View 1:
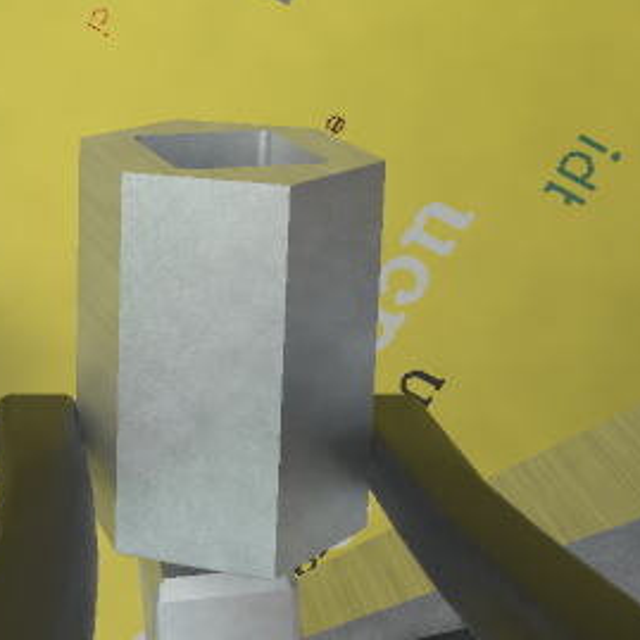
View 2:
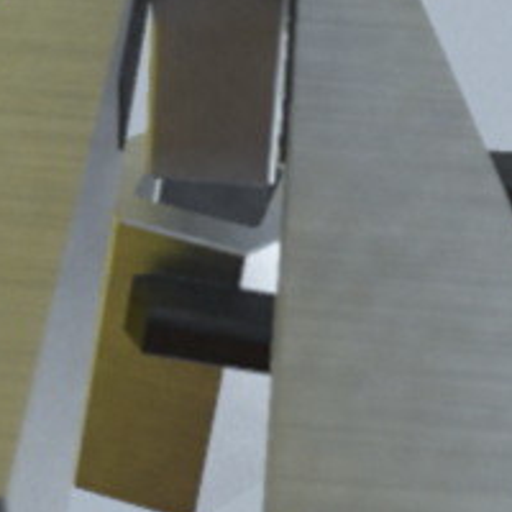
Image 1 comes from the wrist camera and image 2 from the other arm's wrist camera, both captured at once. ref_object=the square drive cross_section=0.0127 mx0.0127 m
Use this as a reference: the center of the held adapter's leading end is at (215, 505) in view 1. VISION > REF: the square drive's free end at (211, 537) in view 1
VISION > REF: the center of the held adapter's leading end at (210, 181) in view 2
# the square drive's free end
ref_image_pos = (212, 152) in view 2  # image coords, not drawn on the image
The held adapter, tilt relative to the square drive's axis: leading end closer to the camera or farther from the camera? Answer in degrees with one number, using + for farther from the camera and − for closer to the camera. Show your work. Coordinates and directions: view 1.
If it were straight, the held adapter would be seen about 56° from end-on
It's seen about 63° from end-on
Its rear end leans 63 - 56 = 7° farther from the camera, so its leading end points closer to the camera
Answer: -7
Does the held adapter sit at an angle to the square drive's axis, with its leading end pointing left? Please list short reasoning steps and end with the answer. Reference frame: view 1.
Leading end at (215, 505)
30 mm back along its center line: (225, 176)
If it were straight, that would be at (190, 189)
The difference has a component of 37.2 px right
At about 12.1 px/mm, that's 37.2 / 12.1 = 3.1 mm
Its rear end leans asin(3.1 / 30) = 6° that way, so its leading end points left
Answer: yes
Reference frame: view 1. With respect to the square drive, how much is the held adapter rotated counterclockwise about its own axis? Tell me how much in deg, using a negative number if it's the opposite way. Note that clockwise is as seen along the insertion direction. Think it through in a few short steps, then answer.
Across its leading end, its midline runs from (93, 517) to (333, 494)
Matched to the square drive, that would run from (89, 505) to (341, 505)
So it's rolled about 11° counterclockwise
Answer: 11
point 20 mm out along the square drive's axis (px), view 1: (194, 334)
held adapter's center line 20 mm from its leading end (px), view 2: (180, 344)
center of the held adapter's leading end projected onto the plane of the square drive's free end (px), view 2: (212, 156)
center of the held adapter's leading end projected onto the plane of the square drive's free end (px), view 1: (218, 536)
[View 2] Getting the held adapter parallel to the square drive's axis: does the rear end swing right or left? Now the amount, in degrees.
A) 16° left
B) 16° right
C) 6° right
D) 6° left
C
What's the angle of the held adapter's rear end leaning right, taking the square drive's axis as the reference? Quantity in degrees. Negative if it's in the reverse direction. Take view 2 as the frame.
-6
